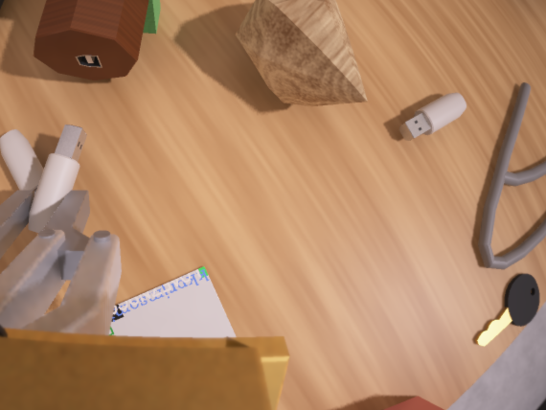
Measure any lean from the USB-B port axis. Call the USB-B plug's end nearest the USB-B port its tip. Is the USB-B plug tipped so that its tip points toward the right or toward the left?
Its tip points toward the right.
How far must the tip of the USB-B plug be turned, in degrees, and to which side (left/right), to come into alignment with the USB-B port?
10 degrees, left
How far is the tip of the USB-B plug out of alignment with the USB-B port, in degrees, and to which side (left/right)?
10 degrees, right
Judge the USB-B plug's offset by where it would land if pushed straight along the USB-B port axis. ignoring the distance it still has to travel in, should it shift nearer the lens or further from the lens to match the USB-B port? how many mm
nearer the lens, 3.1 mm
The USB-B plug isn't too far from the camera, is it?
Yes, it is.
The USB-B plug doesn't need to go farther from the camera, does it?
No, it doesn't.
